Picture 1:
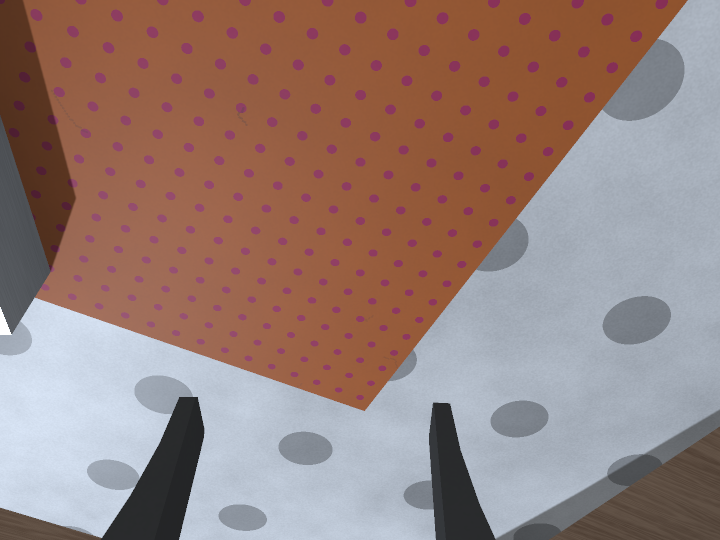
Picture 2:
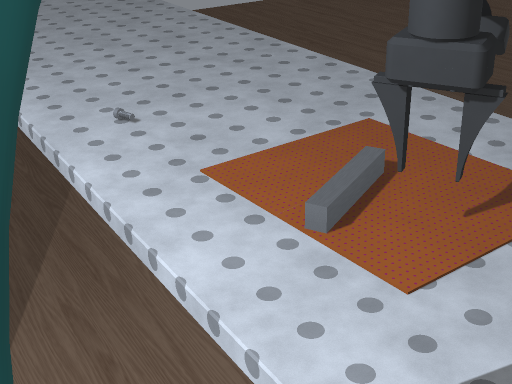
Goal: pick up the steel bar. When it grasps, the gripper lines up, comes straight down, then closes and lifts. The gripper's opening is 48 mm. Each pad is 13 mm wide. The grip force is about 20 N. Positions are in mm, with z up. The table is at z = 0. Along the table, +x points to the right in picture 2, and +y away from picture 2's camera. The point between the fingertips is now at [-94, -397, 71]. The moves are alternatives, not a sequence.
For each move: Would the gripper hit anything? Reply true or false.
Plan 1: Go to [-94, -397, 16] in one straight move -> false
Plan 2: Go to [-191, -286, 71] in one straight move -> false
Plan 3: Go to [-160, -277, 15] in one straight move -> true
